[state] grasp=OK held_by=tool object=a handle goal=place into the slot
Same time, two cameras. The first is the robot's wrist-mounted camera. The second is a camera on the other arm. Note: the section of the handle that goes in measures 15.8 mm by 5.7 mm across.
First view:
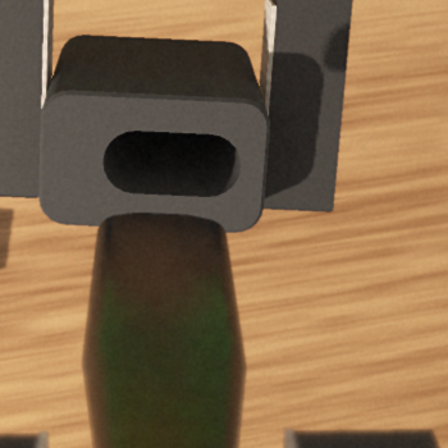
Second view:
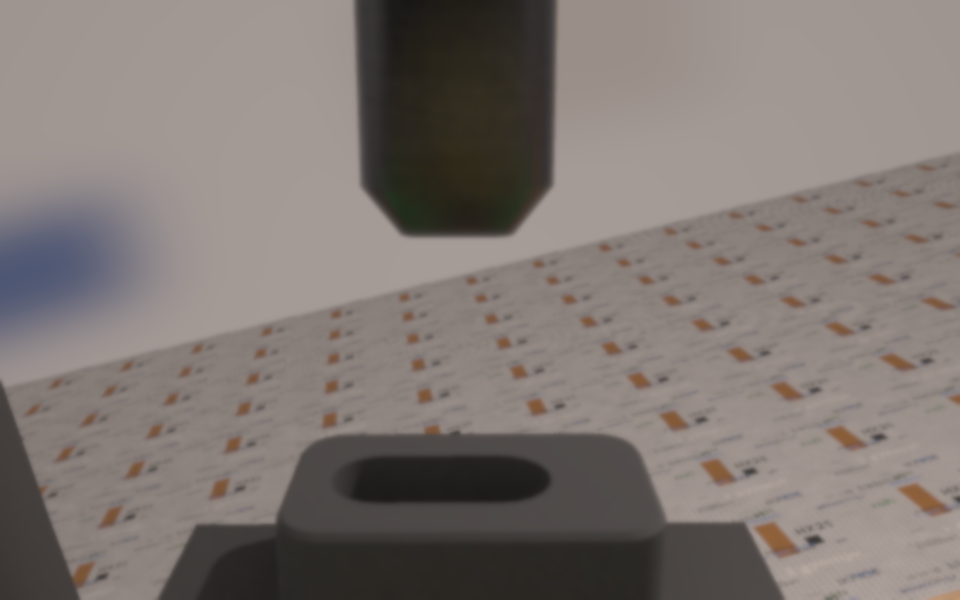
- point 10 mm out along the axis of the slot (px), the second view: (440, 371)
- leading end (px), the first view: (161, 226)
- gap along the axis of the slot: 21.8 mm
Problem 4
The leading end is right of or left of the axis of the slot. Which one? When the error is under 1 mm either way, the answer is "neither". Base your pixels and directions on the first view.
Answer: left
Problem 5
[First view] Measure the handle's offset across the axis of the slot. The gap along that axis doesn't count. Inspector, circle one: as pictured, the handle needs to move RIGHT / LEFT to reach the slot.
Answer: Right
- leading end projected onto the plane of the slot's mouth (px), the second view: (458, 473)
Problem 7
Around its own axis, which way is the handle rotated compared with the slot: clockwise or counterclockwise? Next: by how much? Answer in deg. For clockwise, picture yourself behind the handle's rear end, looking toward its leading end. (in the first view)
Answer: 0.0 degrees
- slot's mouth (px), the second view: (441, 478)
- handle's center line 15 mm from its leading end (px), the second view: (456, 45)
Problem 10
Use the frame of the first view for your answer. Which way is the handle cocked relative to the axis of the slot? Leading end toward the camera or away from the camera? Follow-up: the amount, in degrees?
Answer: toward, 0.4 degrees
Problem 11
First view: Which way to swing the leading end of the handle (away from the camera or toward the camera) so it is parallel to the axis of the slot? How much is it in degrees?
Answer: away, 0.4 degrees
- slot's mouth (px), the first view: (171, 164)
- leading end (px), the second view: (457, 233)
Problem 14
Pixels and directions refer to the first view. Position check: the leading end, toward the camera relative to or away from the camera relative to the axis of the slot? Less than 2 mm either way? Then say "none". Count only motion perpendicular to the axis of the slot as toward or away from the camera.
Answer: none
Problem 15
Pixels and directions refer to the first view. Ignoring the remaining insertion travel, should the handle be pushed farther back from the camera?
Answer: No.
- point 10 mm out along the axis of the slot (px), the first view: (172, 188)
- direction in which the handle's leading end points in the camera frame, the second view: [0.00, 0.96, 0.27]
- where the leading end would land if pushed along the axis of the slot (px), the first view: (160, 169)
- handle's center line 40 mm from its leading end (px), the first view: (164, 388)
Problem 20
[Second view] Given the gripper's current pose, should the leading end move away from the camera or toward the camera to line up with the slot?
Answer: toward
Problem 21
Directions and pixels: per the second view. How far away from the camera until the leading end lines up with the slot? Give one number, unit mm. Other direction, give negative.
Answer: -0.8
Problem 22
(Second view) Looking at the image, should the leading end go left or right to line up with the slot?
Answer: left
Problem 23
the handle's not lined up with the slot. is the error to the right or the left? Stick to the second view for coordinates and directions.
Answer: to the right
